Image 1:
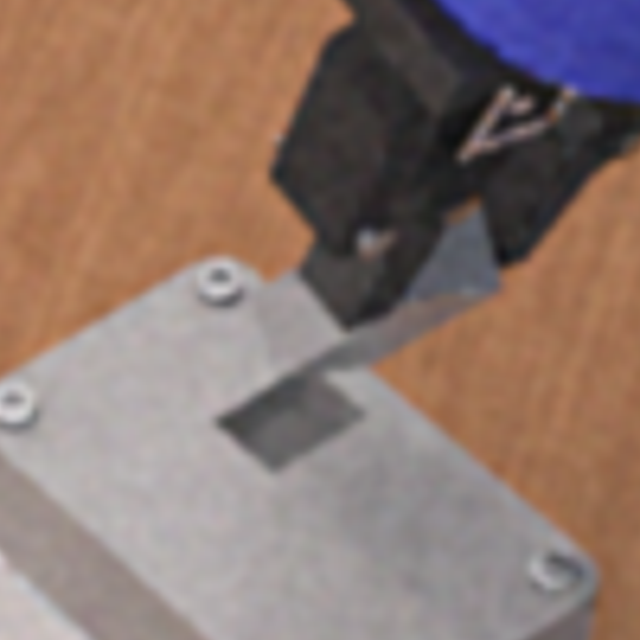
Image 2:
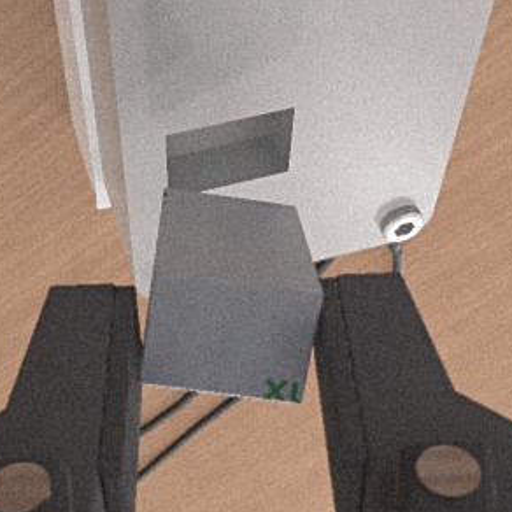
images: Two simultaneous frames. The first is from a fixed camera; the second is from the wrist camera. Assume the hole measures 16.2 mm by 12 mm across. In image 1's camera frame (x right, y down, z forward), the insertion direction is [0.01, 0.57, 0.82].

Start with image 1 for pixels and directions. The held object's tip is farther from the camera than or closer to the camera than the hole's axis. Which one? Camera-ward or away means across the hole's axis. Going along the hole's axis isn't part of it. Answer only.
Farther
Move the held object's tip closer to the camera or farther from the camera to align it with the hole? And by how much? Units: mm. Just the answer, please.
Closer, 4.6 mm
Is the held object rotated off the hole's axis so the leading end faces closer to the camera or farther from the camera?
Farther
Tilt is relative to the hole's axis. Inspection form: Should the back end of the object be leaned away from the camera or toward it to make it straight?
The back end should be leaned 17° away from the camera.
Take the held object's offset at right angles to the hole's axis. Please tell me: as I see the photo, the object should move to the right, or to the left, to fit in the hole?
To the left
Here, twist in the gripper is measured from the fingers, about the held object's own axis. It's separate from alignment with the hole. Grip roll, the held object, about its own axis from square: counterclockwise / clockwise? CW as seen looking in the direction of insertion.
Clockwise
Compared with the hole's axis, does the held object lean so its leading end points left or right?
Left
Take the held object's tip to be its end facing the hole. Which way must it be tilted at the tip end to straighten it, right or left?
right
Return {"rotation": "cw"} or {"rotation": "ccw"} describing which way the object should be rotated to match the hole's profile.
{"rotation": "ccw"}
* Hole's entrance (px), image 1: [290, 418]
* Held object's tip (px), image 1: [309, 332]
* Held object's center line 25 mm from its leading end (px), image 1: [429, 260]
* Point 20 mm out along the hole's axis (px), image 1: [298, 306]
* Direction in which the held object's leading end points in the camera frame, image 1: [-0.53, 0.21, 0.82]
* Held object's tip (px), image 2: [222, 241]
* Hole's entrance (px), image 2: [230, 154]
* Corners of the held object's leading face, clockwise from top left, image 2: [164, 186], [295, 205], [279, 293], [151, 276]
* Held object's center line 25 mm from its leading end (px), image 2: [228, 327]
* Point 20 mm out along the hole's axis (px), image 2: [283, 282]
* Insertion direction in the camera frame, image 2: [-0.30, -0.76, 0.58]
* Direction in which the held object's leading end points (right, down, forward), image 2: [-0.03, -0.30, 0.95]
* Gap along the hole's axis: 11.0 mm
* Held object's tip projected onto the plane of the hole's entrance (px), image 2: [196, 173]
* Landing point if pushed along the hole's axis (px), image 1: [304, 393]
